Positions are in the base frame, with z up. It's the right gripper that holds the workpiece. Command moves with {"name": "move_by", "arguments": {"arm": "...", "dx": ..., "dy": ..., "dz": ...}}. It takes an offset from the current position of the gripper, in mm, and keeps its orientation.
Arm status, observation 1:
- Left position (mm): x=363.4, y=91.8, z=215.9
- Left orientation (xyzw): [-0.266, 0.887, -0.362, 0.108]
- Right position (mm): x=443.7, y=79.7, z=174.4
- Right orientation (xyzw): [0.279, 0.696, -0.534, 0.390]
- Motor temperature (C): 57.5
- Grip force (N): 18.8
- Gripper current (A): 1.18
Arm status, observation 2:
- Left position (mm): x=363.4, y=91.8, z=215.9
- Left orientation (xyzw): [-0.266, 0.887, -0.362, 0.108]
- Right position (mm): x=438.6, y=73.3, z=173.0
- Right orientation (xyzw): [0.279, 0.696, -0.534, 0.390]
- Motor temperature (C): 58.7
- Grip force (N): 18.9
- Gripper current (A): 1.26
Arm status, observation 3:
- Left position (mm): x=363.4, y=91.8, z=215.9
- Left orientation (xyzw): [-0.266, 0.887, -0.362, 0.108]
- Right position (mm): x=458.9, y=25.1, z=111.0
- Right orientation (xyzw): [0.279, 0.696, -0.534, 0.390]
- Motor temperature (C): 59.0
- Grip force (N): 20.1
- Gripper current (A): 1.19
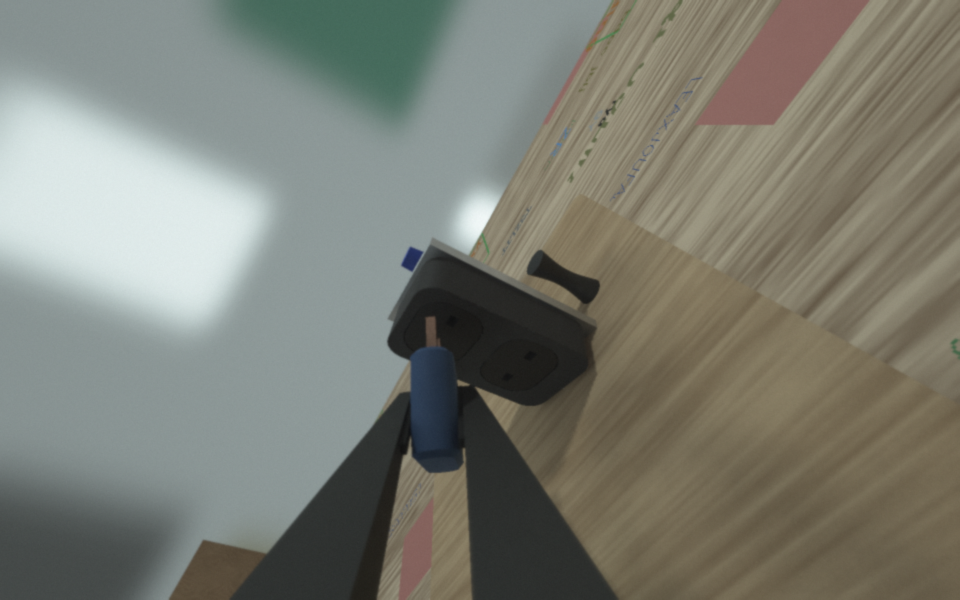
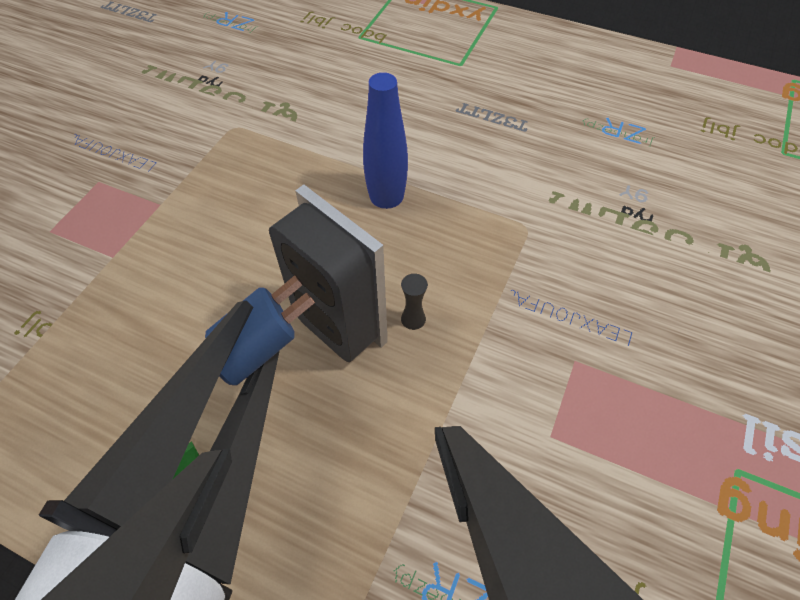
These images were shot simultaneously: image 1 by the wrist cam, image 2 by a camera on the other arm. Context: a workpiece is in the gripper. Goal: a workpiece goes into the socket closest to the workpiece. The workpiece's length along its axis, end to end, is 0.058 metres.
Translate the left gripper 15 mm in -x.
{"name": "move_by", "arguments": {"arm": "left", "dx": -15.0, "dy": 0.0, "dz": 0.0}}
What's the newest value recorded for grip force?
20.1 N
